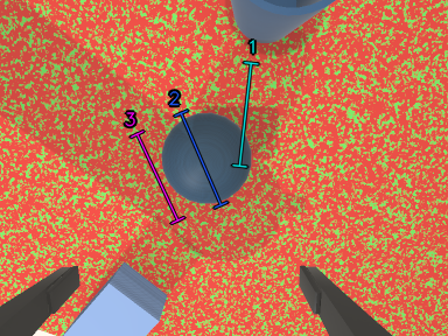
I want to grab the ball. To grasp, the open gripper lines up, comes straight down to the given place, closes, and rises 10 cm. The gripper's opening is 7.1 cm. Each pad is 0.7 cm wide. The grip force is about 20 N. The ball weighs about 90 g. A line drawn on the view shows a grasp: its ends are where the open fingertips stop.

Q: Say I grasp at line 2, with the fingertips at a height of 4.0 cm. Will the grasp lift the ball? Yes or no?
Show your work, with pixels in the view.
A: Open fingertips: (181, 113) and (220, 204)
Way in: clear.
The fingers overlap it by 2.6 cm from their tips.
Width at the pads: 6.3 cm
Once gripped, the pads press on it about 10° from head-on.
Weight: about 90 g
Center of mass: (206, 159), 0.3 cm horizontally from the middle of where it's gripped
The pads can hold that.
Answer: Yes
